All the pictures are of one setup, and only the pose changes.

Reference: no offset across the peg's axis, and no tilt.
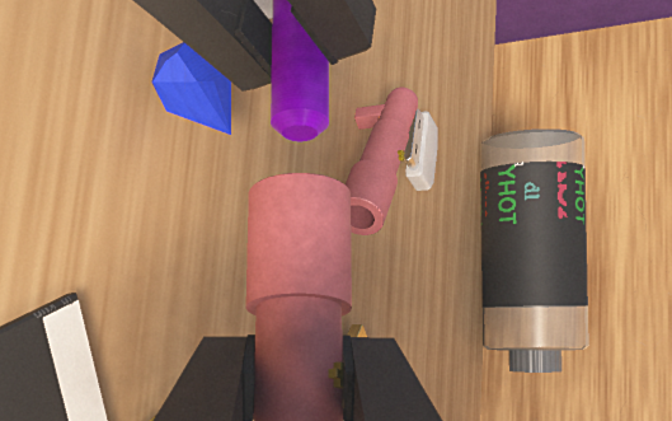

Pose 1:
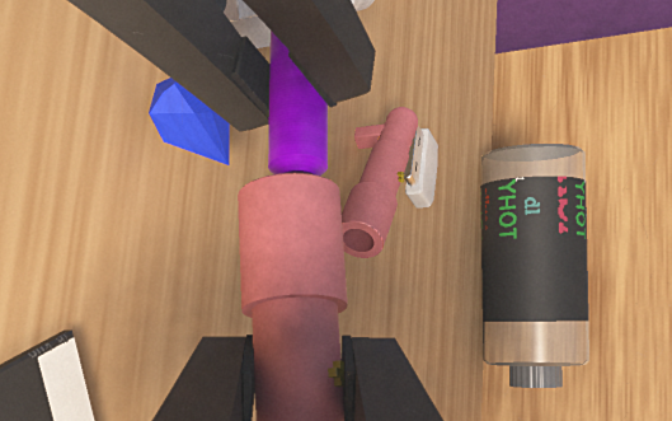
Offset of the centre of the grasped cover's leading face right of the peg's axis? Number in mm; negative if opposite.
-2

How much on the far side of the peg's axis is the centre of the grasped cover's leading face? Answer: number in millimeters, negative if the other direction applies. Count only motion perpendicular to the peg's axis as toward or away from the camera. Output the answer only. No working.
0

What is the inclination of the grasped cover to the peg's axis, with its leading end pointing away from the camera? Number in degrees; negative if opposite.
-1
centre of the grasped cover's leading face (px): x=288, y=193
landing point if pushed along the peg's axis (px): x=288, y=176
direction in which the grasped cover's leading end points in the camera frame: [-0.05, -0.96, 0.27]

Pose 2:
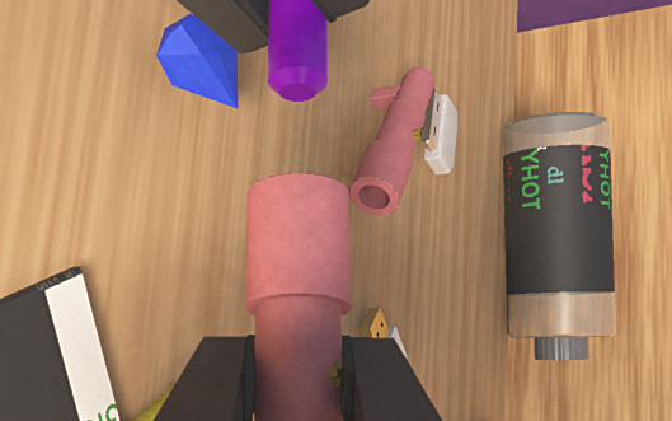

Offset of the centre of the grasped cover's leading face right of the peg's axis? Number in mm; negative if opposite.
0

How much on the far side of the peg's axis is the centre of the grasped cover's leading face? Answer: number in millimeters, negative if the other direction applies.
5

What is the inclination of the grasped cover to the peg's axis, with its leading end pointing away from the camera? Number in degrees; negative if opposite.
0
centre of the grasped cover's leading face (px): x=298, y=193
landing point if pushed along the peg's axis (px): x=298, y=107
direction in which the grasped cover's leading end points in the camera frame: [0.00, -0.96, 0.29]

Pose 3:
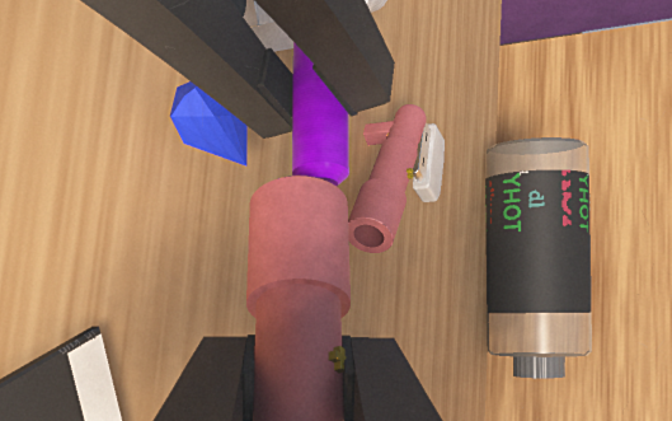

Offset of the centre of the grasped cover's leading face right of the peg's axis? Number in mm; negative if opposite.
-4

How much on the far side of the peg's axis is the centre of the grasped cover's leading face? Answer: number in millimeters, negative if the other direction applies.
-1

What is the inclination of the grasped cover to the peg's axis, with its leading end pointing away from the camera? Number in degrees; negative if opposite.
14
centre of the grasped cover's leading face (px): x=298, y=204
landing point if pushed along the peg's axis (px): x=298, y=181
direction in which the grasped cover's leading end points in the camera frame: [0.01, -0.87, 0.49]

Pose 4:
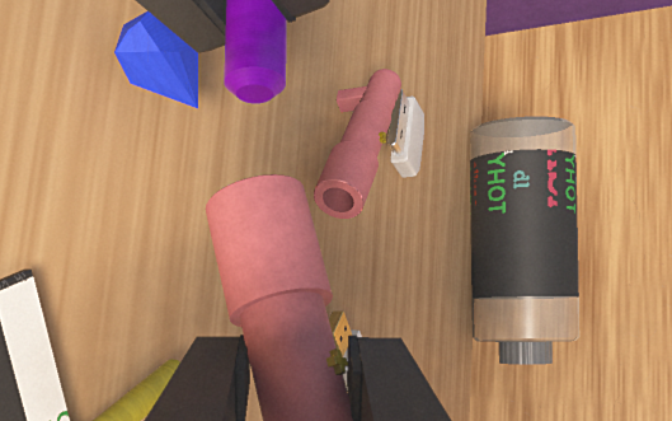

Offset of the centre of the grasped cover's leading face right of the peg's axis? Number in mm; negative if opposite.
0

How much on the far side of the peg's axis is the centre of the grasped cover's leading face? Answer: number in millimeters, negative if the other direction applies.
10

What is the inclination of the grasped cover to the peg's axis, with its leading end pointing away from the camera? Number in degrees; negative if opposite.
3
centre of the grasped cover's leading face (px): x=254, y=198
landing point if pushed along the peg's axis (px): x=256, y=124
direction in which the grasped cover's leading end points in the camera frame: [-0.23, -0.92, 0.32]

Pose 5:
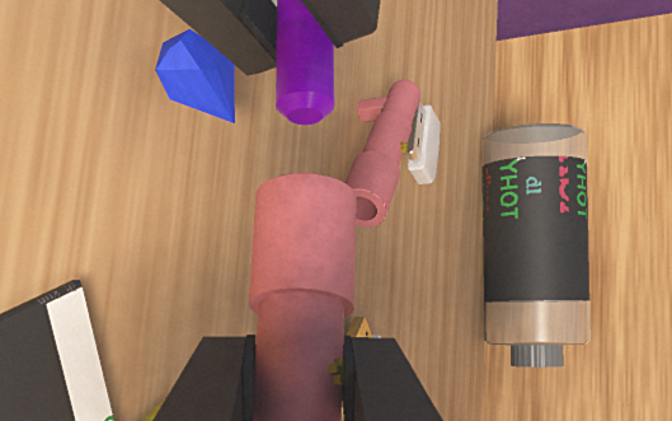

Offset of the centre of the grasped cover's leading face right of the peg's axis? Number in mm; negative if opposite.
0

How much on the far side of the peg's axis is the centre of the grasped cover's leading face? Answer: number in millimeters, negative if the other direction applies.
3

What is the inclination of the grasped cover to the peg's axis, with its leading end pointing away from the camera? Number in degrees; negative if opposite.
4
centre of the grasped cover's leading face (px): x=305, y=196
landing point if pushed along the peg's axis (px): x=306, y=125
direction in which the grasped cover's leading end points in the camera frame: [0.05, -0.93, 0.35]

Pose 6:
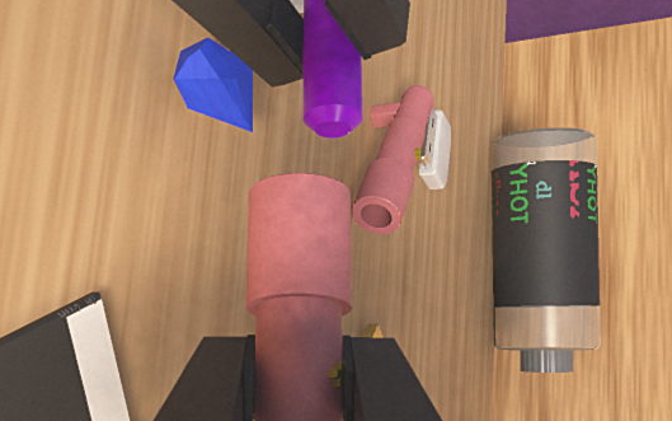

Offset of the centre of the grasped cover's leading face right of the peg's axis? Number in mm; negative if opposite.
-6

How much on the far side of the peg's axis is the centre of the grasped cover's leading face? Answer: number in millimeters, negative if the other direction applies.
2

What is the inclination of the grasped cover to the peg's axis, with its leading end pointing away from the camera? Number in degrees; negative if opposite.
0
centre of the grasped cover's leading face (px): x=299, y=193
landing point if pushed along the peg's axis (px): x=299, y=136
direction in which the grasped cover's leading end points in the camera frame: [0.01, -0.96, 0.29]

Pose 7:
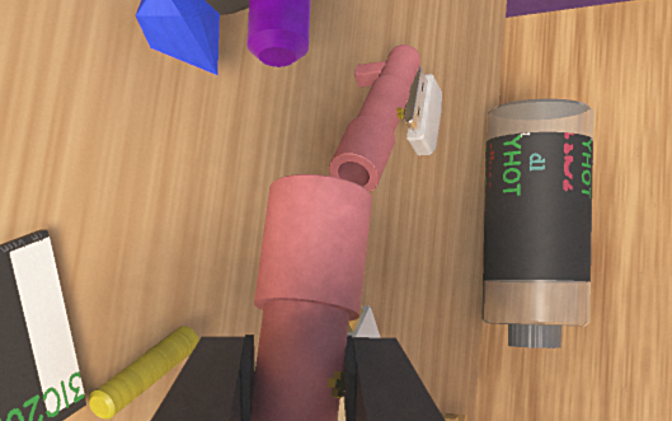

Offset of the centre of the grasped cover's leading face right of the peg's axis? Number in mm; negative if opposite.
8

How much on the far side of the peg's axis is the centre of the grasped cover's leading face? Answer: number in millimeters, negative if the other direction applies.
9

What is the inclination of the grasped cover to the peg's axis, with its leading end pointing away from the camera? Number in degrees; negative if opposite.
-3
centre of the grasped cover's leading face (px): x=321, y=192
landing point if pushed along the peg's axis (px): x=324, y=85
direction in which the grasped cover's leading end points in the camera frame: [0.13, -0.97, 0.21]
